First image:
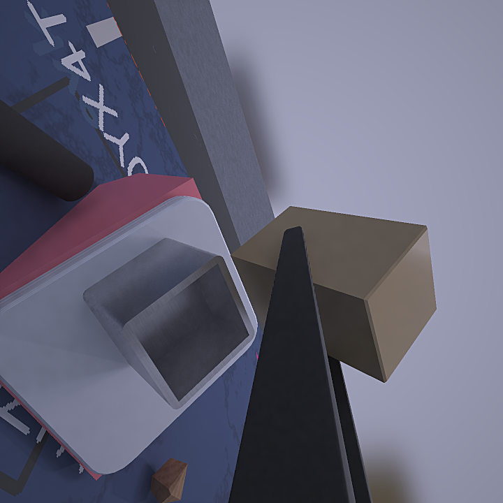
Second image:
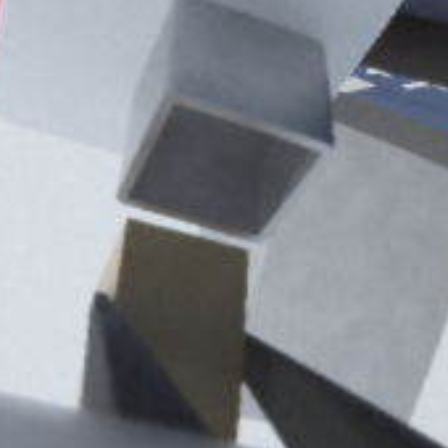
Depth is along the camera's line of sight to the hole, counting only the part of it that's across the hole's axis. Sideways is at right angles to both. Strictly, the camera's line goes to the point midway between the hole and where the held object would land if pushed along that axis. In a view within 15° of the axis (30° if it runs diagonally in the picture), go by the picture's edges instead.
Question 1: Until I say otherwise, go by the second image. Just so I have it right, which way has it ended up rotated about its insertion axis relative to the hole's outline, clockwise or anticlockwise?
Anticlockwise
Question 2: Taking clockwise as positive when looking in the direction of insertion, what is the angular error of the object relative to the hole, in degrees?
-2°
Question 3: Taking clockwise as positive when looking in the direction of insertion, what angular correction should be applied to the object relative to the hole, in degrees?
2°
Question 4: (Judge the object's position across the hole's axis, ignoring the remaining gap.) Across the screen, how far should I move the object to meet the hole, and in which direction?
8.9 mm to the right
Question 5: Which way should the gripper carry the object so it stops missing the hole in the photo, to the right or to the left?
It should carry it to the right.
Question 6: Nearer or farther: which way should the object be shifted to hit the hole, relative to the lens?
Nearer
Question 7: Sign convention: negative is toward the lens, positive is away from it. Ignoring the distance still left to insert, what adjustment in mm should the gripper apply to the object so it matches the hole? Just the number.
-31.8
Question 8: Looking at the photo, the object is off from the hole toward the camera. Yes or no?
No
